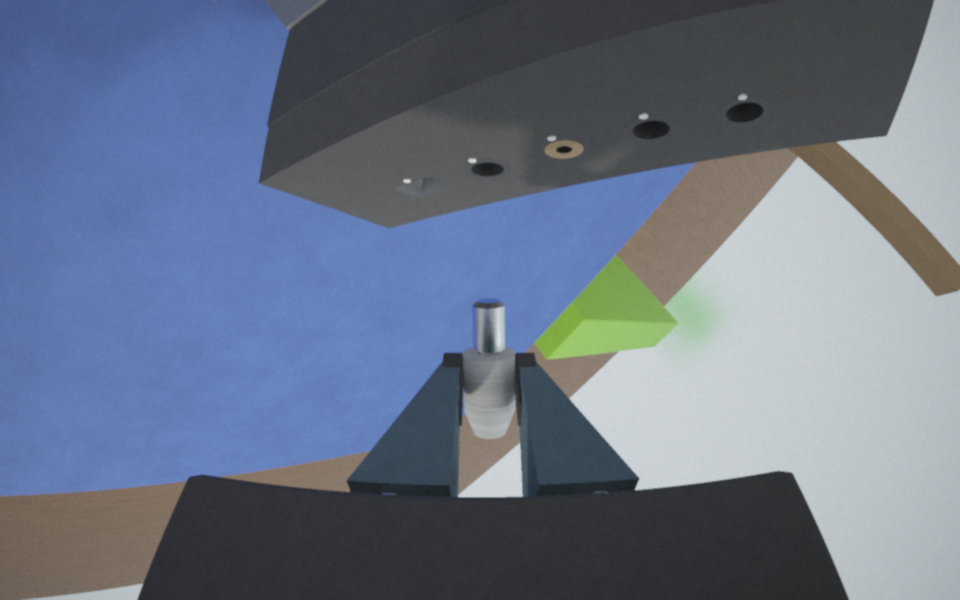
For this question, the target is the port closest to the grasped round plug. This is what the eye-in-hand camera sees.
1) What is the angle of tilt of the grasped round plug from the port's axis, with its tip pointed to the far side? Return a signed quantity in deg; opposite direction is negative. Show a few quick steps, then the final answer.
If it were straight, the grasped round plug would be seen about 81° from end-on
It's seen about 101° from end-on
Its back end leans 101 - 81 = 20° to the far side, so its tip points to the near side
Answer: -20
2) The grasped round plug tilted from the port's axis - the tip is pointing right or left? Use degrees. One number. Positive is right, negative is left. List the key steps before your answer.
Tip at [488, 300]
30 mm back along its center line: [489, 408]
If it were straight, that would be at [488, 418]
The difference has a component of 1.4 px right
At about 3.81 px/mm, that's 1.4 / 3.81 = 0.4 mm
Its back end leans asin(0.4 / 30) = 1° that way, so its tip points left
Answer: -1
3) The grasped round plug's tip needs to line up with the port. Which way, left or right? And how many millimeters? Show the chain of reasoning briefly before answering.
Tip at [488, 300], port at [487, 169]
Gap along the axis ≈ 36.4 mm
Pushed straight in, it lands at [487, 170]
Its miss has a component of 0.1 px right
Scale that way ≈ 3.63 px/mm
Offset = 0.1 / 3.63 = 0.0 mm
Answer: 0.0 mm
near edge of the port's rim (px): [487, 162]
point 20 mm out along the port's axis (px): [487, 238]
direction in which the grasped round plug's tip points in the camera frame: [-0.02, -0.98, -0.20]
